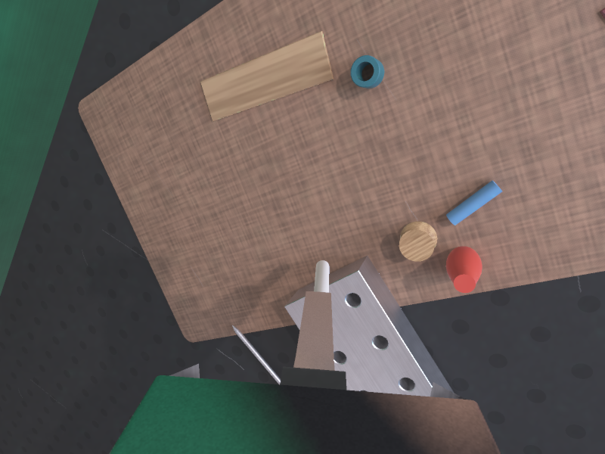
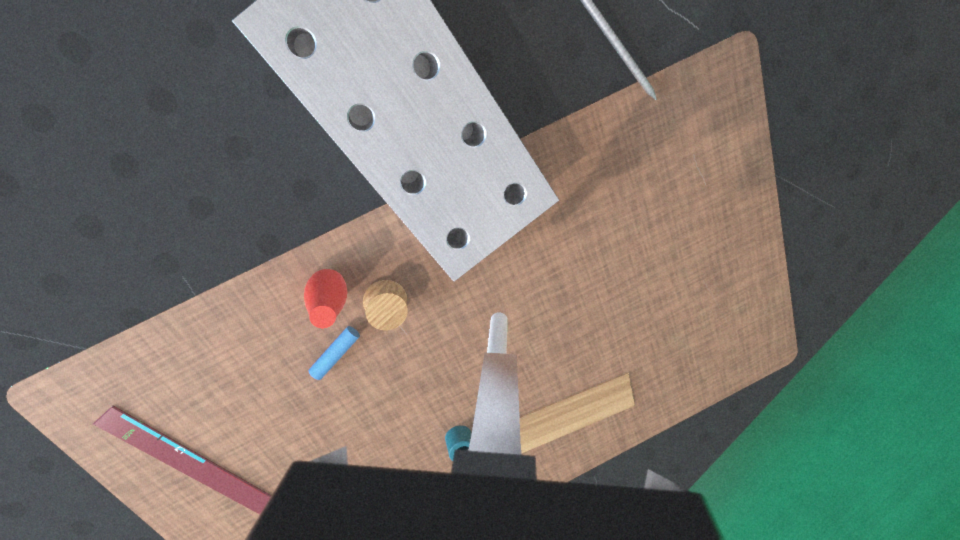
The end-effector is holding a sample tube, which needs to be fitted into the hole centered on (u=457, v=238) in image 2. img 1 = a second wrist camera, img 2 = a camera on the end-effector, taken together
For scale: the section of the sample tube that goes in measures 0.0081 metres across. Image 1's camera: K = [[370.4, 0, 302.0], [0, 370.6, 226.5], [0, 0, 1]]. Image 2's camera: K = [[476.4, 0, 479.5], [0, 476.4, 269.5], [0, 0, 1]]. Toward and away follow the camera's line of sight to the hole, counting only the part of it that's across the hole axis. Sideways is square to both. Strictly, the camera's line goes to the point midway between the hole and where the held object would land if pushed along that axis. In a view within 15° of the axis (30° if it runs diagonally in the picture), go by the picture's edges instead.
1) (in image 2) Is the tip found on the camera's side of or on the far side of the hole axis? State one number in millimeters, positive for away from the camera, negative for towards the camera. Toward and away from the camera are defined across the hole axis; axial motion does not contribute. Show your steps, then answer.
Image 2: tip at (499, 319), hole at (457, 238)
Image 1: tip at (322, 265), hole at (353, 300)
Let g be the gap along the axis, d the offset away from image 2's camera, and s the offset to the right in image 2
s ≈ -3.2 mm
In image 2 it looks 43.2 mm out along the axis: 0.36 g + 0.93 d + 0.02 s = 43.2
In image 1 it looks -9.4 mm out along the axis: 0.52 g - 0.55 d + 0.65 s = -9.4
Solving: g = 24.9 mm, d = 36.9 mm
So: 36.9
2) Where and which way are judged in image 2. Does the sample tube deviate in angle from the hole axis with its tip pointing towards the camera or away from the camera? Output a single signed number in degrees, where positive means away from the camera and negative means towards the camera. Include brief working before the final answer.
Tip at (499, 319)
30 mm back along its center line: (497, 350)
If it were straight, that would be at (518, 351)
The difference has a component of 10.1 px towards the camera
At about 1.95 px/mm, that's 10.1 / 1.95 = 5.2 mm
Its rear end leans asin(5.2 / 30) = 10° that way, so its tip points away from the camera
So: 10
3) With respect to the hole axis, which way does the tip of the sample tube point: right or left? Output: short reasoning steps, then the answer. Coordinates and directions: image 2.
Tip at (499, 319)
30 mm back along its center line: (497, 350)
If it were straight, that would be at (518, 351)
The difference has a component of 17.7 px left
At about 2.37 px/mm, that's 17.7 / 2.37 = 7.5 mm
Its rear end leans asin(7.5 / 30) = 14° that way, so its tip points right
So: Right
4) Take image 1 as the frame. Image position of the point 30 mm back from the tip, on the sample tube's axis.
(321, 290)
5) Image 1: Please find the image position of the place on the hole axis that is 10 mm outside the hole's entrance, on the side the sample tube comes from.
(349, 307)
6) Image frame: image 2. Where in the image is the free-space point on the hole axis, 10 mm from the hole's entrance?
(461, 245)
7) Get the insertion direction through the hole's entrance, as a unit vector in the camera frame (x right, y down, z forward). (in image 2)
[-0.24, -0.36, 0.90]
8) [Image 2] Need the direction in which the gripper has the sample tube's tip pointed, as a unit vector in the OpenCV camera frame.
[0.07, -0.34, 0.94]
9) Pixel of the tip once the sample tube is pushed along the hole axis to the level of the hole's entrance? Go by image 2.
(486, 298)
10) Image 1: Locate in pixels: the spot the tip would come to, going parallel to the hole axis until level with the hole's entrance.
(334, 251)
